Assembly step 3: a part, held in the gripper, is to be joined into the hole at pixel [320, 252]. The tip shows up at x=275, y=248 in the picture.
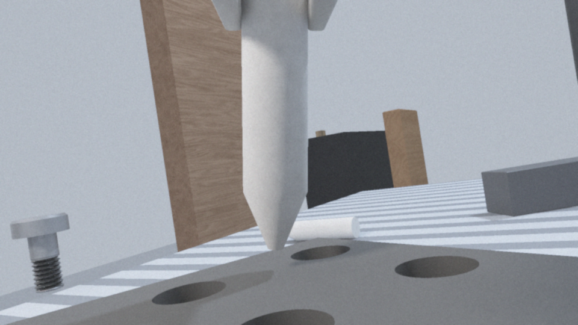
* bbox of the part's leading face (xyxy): [267, 245, 283, 250]
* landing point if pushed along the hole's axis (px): x=278, y=269
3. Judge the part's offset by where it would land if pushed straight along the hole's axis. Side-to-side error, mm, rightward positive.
-11.8 mm
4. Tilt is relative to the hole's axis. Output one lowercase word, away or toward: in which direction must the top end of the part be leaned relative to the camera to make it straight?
away
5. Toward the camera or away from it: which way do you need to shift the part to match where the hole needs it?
Away
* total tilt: 10 degrees
